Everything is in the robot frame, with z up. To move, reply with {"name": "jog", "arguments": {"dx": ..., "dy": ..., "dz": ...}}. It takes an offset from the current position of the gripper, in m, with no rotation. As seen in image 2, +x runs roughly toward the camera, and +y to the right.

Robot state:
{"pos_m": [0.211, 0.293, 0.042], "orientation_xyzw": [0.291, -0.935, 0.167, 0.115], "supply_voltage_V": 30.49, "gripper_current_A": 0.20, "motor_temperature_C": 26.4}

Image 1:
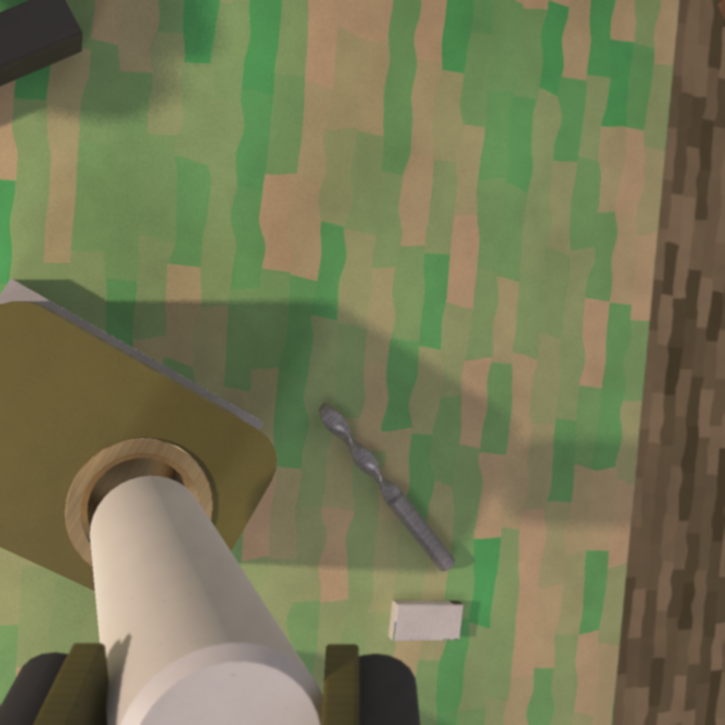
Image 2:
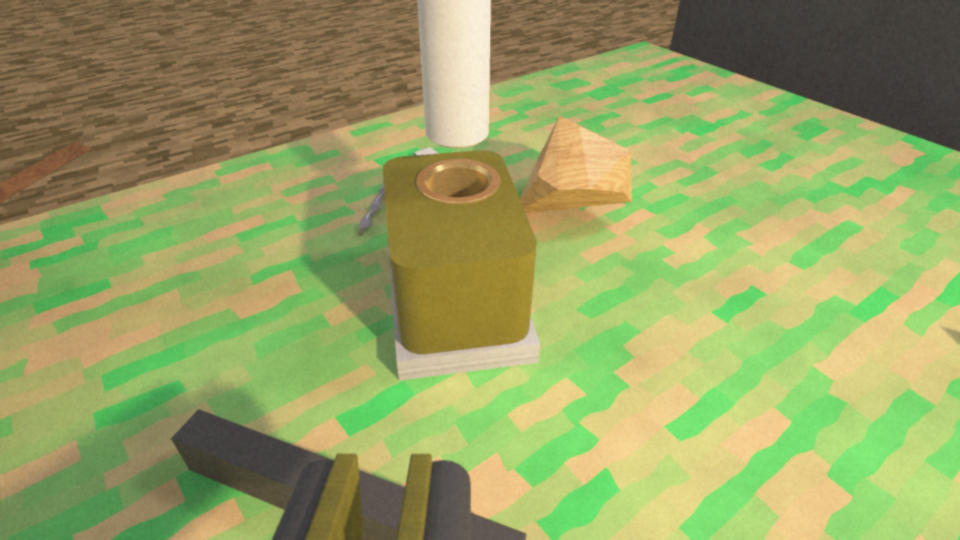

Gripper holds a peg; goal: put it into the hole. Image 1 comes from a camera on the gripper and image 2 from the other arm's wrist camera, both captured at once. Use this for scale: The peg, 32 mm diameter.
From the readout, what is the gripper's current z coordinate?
0.042 m
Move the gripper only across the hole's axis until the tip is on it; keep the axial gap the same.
{"name": "jog", "arguments": {"dx": 0.000, "dy": 0.000, "dz": 0.000}}
